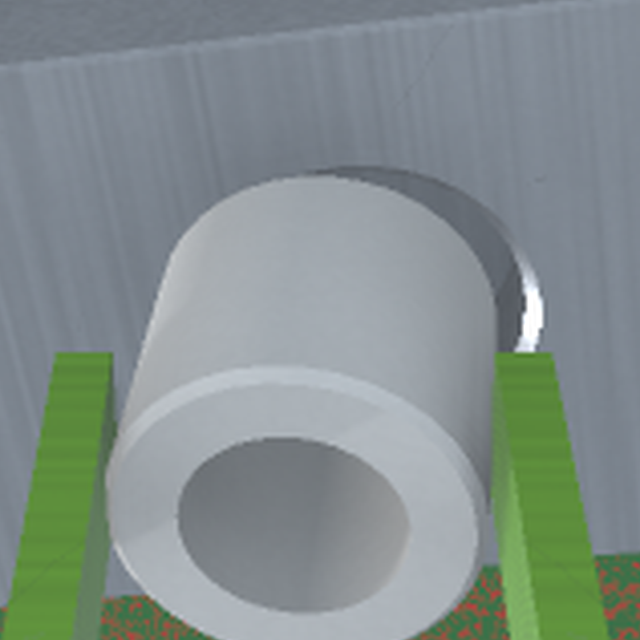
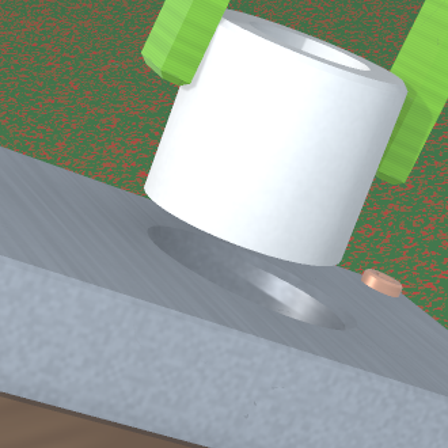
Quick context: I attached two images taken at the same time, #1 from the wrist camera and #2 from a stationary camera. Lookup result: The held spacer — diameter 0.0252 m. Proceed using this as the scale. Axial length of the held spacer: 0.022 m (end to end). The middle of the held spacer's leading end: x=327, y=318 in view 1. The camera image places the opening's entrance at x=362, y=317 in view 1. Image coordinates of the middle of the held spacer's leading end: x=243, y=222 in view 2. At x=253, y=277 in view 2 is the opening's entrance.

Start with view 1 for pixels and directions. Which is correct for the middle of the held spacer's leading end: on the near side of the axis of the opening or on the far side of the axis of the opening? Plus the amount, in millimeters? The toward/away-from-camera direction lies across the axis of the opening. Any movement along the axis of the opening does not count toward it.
4 mm to the near side

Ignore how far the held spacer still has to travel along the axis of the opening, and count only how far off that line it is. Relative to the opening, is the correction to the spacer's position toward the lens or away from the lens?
Away from the lens

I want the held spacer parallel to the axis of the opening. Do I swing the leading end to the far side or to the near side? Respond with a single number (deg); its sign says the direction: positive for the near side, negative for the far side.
-1

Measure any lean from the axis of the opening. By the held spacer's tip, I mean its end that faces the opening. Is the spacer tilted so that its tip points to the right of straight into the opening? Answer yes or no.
yes
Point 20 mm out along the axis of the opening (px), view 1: x=362, y=488
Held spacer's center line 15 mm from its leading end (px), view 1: x=305, y=451
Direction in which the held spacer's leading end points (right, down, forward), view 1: [0.11, -0.51, 0.85]
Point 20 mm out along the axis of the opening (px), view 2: x=323, y=124
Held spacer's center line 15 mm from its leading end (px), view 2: x=287, y=105
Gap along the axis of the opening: 5 mm
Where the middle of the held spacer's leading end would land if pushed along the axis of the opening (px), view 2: x=225, y=260
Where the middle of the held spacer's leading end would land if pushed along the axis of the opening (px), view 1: x=328, y=279

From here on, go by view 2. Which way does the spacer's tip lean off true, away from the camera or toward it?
Away

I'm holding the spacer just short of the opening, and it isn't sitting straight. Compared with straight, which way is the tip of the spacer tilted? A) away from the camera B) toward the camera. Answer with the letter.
A
